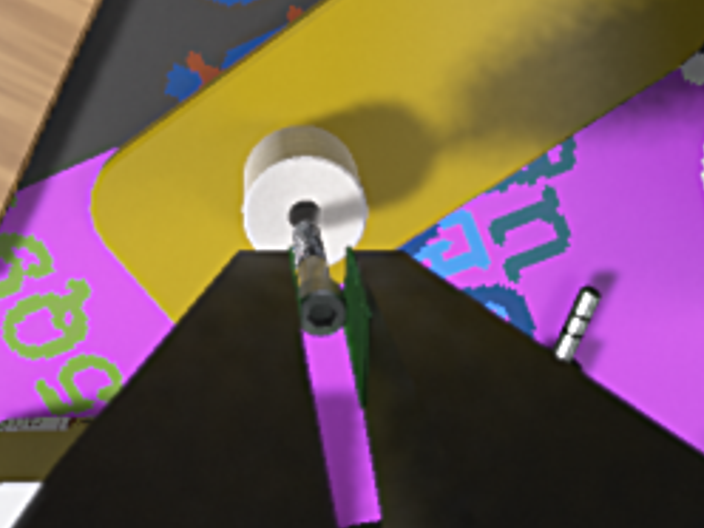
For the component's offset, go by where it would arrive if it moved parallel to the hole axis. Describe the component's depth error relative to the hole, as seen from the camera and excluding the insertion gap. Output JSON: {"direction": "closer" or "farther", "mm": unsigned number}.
{"direction": "farther", "mm": 1.1}
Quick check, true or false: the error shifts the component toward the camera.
False
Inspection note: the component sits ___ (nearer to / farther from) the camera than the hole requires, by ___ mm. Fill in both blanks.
Farther from, 1.1 mm
